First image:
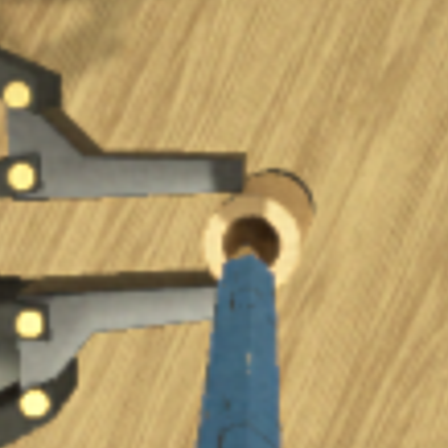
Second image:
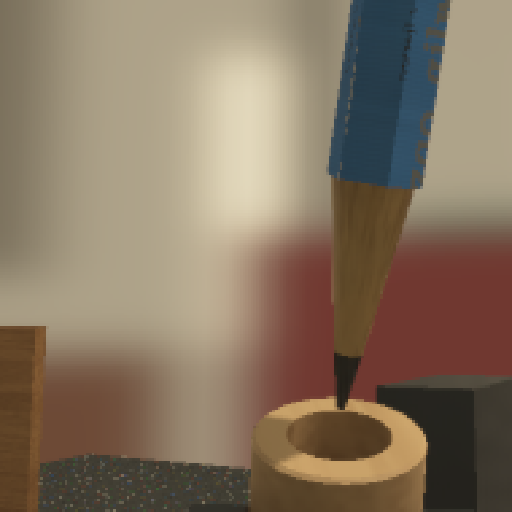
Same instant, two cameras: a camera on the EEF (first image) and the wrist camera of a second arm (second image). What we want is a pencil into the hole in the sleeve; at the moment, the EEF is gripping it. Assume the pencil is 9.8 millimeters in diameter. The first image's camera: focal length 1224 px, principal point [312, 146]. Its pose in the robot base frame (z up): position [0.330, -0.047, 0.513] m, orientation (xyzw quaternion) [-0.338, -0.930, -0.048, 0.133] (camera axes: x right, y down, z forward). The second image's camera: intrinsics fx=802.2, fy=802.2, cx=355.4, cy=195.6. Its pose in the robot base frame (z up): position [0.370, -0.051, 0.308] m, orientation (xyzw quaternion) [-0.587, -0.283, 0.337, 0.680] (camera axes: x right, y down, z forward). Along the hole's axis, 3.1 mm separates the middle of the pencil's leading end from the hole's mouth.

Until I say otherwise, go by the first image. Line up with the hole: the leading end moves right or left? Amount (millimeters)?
0 mm

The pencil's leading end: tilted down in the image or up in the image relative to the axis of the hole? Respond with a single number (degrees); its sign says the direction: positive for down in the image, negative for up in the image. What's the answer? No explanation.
-5

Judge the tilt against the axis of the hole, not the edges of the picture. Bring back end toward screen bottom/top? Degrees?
Toward screen top, 5°
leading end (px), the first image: [247, 247]
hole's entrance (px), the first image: [251, 244]
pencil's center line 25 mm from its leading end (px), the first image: [245, 285]
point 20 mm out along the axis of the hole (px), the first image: [239, 262]
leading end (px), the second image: [340, 407]
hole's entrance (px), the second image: [339, 434]
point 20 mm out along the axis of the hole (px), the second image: [348, 245]
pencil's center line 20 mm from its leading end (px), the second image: [368, 215]
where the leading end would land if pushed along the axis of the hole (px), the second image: [338, 435]
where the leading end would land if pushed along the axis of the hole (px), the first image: [249, 244]

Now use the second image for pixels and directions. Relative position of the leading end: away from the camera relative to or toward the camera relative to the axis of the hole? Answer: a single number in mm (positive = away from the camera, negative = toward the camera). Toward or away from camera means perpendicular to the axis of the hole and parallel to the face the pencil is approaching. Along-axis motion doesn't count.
0
